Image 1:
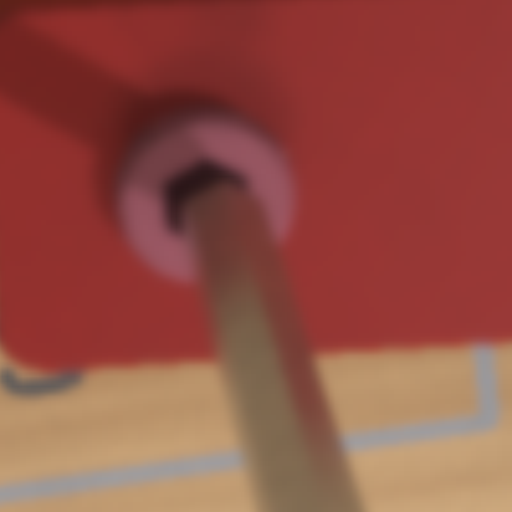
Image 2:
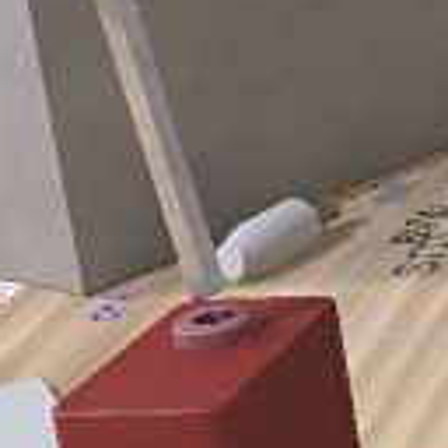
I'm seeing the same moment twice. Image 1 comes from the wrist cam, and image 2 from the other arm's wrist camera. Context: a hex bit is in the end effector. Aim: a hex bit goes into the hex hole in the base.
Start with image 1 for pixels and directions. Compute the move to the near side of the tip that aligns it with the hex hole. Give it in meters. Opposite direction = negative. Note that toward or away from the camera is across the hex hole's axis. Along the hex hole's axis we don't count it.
-0.0001
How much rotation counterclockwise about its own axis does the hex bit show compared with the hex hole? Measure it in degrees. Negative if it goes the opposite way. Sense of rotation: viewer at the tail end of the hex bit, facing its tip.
-1.8
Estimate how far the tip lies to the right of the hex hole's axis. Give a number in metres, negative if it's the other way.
0.0006
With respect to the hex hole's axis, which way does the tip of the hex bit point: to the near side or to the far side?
near side
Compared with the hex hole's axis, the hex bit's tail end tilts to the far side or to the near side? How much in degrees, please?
far side, 7.2°
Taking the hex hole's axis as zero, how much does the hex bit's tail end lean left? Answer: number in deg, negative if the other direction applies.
-0.4
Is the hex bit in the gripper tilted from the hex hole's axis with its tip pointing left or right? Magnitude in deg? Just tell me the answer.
left, 0.4°
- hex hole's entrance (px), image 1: (207, 202)
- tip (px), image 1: (222, 218)
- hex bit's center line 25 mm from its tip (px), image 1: (296, 468)
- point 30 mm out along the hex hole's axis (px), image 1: (269, 432)
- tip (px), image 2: (208, 292)
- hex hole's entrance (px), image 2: (213, 317)
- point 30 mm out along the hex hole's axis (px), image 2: (169, 73)
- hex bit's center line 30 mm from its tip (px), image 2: (132, 53)
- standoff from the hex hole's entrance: 0.0032 m
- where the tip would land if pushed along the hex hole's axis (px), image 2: (213, 318)
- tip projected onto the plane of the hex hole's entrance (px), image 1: (216, 198)
